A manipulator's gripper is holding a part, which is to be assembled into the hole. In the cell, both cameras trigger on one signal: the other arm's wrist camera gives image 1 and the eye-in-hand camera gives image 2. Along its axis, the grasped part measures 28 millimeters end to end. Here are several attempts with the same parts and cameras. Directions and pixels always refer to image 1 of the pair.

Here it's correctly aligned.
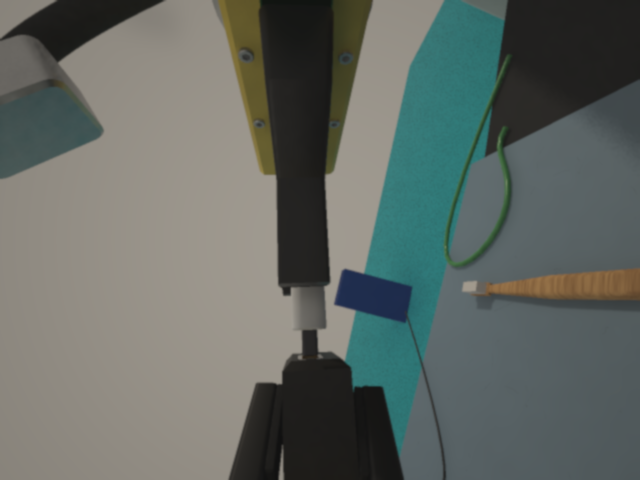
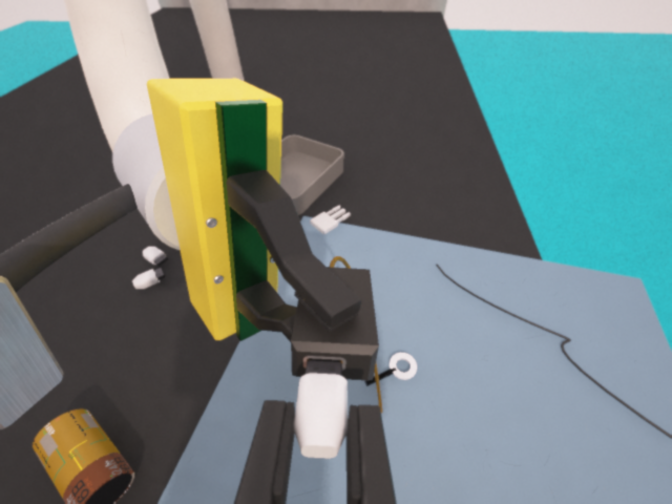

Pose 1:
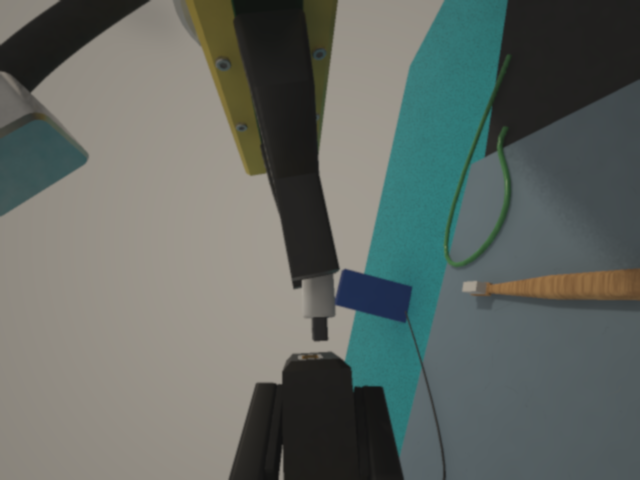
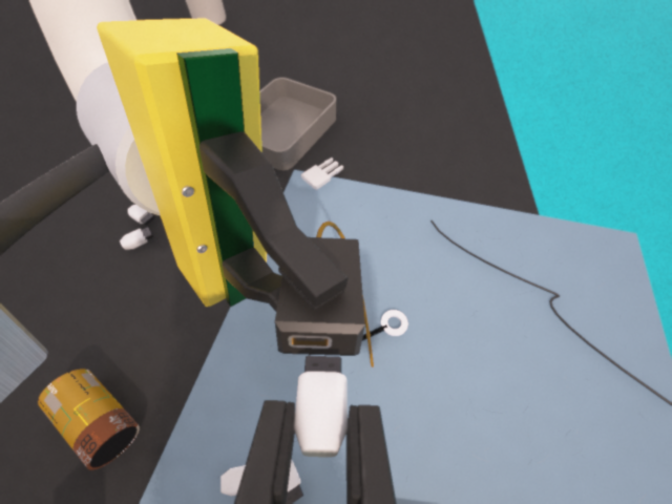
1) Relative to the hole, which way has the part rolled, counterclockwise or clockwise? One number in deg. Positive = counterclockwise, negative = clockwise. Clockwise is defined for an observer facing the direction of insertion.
+0.1
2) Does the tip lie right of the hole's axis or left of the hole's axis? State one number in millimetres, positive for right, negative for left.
+3.2
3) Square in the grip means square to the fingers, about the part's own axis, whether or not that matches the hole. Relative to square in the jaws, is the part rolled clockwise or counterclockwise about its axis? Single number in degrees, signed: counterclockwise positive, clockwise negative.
0.0
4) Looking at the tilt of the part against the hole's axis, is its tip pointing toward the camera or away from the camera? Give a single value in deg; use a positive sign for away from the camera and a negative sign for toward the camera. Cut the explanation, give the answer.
+0.1
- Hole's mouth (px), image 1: (310, 356)
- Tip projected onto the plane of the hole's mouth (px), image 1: (320, 354)
